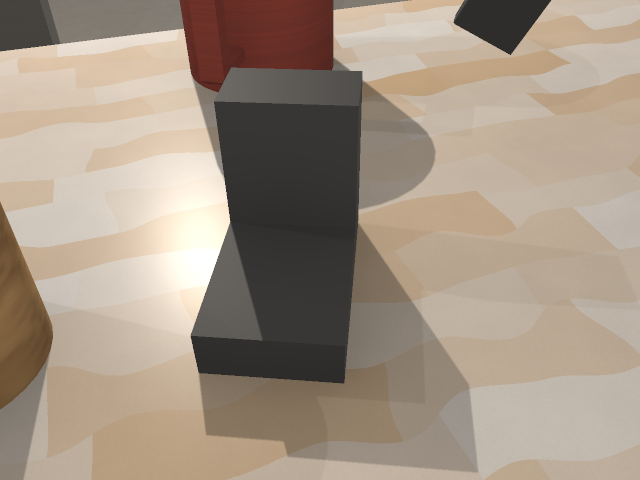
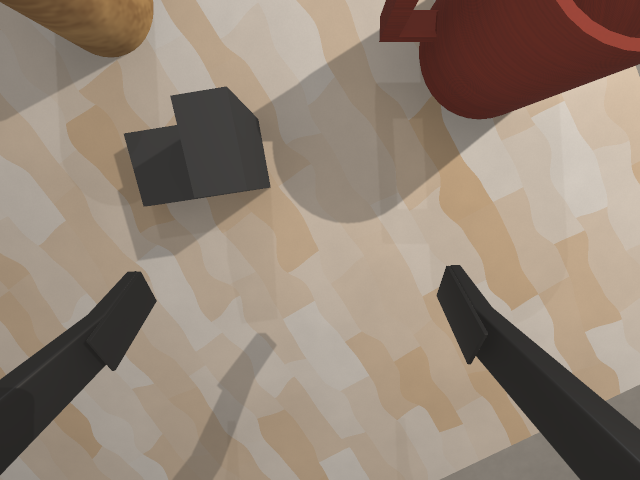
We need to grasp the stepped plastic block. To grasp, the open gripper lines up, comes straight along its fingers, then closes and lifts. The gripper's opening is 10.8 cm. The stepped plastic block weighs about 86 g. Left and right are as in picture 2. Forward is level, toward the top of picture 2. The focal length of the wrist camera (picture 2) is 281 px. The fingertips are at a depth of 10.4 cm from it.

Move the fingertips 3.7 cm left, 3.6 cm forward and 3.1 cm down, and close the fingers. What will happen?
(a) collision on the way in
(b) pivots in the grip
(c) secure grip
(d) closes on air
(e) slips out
c
